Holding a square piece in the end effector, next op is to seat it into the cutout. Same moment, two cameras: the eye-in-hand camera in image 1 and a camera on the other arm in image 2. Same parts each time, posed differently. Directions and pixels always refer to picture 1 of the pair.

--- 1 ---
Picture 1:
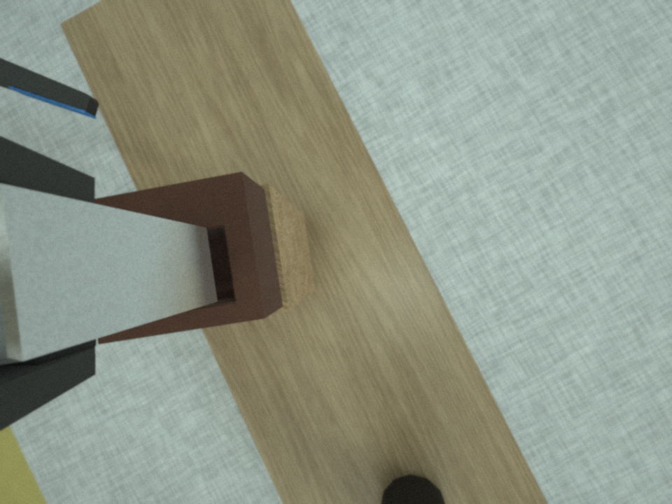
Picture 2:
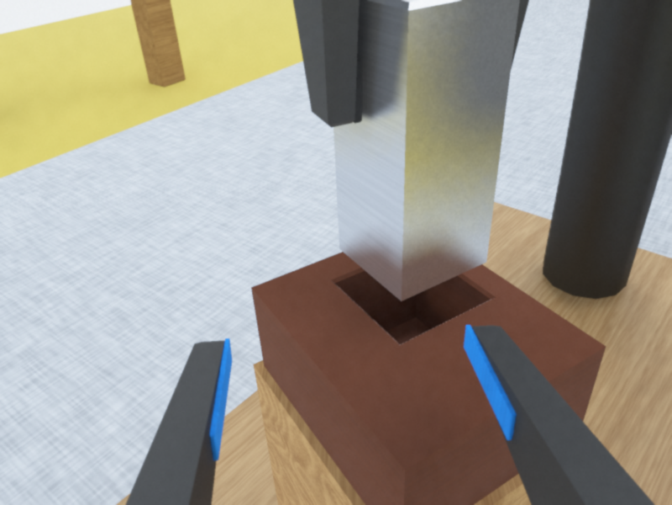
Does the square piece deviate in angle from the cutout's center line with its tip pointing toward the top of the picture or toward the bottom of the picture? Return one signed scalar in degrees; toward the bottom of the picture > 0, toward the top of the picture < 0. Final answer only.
0
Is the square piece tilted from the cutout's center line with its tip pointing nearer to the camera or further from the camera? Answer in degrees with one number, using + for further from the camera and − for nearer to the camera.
0
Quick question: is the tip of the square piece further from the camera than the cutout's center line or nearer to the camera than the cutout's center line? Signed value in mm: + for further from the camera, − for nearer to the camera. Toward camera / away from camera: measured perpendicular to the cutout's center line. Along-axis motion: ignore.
0.0
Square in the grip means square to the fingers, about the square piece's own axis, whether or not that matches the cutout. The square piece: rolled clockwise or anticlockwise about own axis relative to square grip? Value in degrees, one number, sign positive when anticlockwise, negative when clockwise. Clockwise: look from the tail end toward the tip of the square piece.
8
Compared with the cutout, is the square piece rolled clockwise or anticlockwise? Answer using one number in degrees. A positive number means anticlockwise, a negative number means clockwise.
0
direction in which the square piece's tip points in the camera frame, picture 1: [0.06, 0.02, 1.00]
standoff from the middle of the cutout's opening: 11.7 mm

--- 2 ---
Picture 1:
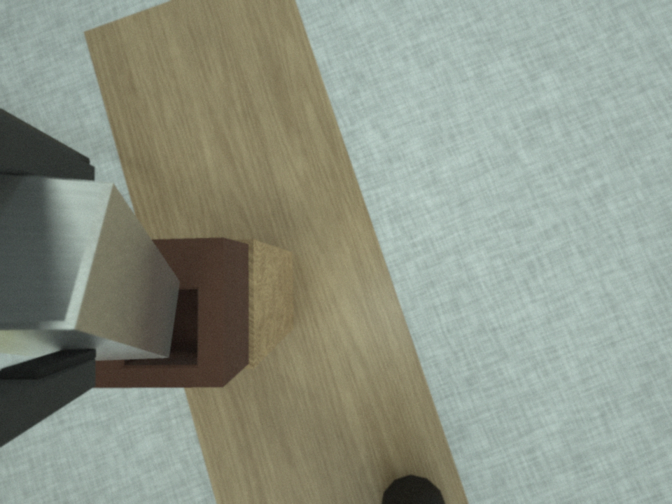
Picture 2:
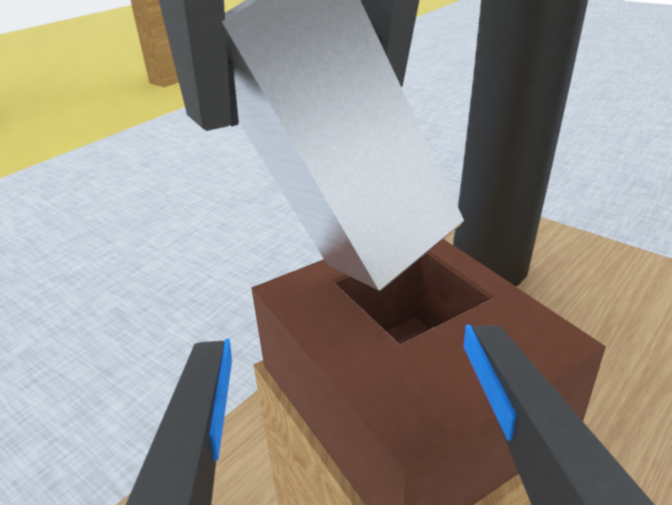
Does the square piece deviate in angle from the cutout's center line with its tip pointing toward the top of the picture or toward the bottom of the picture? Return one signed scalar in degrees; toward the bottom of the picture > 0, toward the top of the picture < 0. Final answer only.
14
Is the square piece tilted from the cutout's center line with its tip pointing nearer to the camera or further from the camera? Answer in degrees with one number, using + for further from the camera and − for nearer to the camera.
23
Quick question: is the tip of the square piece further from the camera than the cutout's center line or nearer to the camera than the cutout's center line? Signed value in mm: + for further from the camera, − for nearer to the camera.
-1.9
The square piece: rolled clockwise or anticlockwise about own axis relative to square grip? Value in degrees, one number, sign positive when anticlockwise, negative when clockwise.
-4
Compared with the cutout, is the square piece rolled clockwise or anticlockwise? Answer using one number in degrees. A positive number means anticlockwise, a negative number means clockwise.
0
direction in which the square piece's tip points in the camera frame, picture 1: [-0.26, 0.38, 0.89]
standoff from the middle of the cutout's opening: 18.2 mm

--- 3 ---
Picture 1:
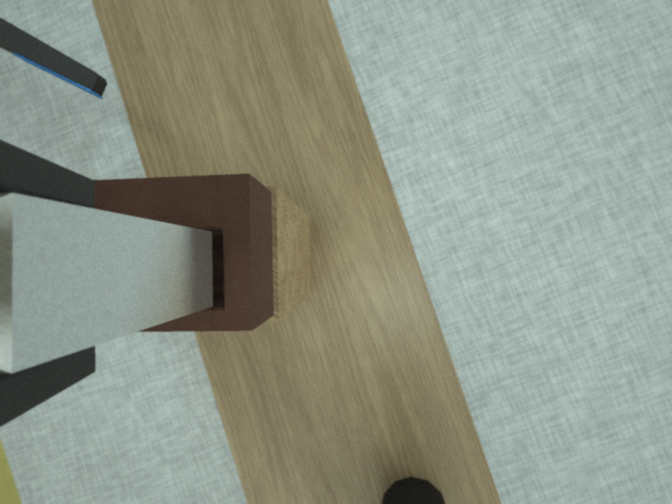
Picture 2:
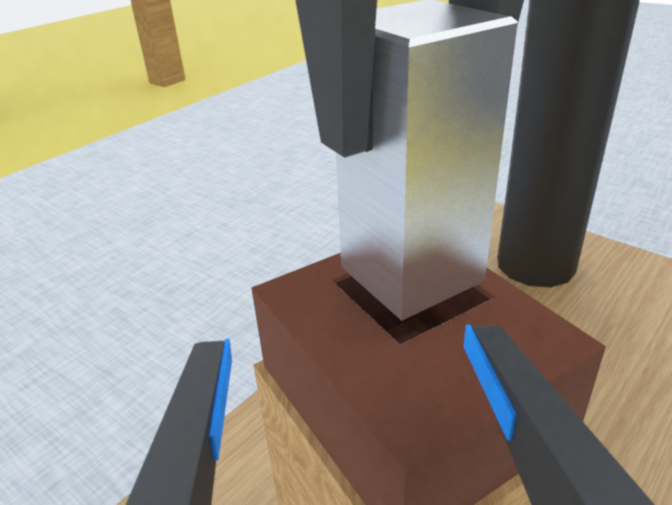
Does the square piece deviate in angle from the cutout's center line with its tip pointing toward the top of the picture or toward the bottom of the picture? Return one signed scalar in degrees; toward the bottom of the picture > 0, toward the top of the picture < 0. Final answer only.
0
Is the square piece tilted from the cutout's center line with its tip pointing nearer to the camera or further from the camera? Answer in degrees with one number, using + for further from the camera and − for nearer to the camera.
0
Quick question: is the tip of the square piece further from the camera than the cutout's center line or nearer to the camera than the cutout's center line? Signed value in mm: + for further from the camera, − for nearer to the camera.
0.0
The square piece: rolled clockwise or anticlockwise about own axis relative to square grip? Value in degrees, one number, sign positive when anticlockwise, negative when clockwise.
0
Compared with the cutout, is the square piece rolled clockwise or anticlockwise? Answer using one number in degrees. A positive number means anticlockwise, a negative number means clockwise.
0
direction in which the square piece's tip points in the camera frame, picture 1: [0.06, 0.02, 1.00]
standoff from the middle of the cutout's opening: 4.6 mm

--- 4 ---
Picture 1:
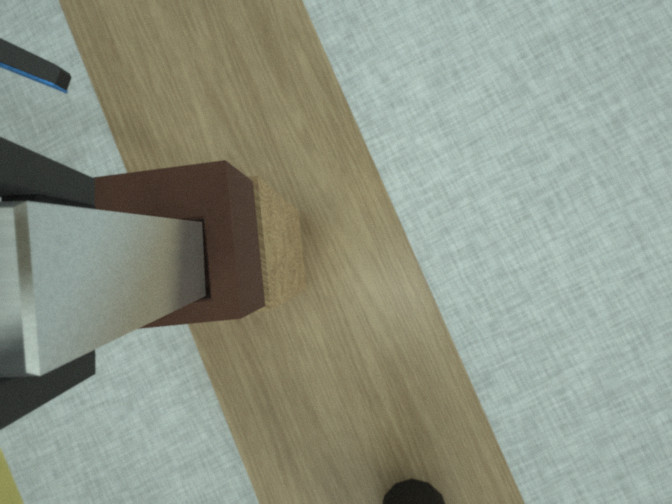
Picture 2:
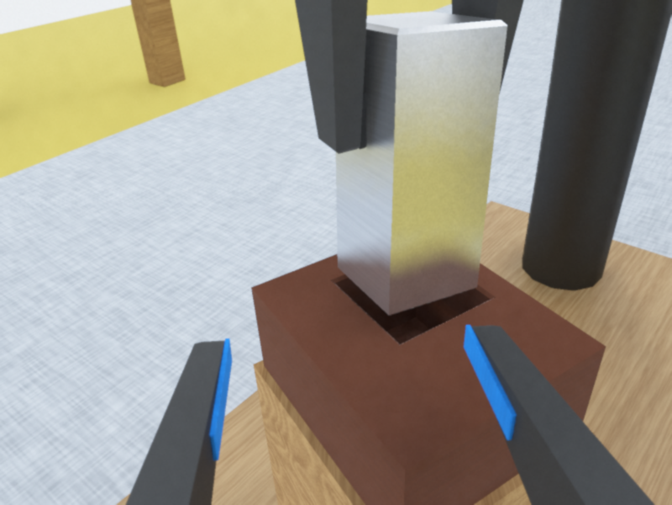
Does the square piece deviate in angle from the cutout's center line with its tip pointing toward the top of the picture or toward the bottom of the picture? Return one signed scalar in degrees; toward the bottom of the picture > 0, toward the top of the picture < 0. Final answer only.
-4
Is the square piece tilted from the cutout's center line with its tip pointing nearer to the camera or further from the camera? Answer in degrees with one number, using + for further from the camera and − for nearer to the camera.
5
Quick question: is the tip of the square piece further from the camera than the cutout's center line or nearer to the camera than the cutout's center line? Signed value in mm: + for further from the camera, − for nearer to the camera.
-1.8
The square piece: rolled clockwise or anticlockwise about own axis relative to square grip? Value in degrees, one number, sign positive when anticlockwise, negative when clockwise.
0
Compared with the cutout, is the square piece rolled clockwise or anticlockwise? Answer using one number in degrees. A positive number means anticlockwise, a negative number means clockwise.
-5
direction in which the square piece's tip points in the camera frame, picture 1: [-0.03, -0.05, 1.00]
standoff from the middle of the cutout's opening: 2.5 mm
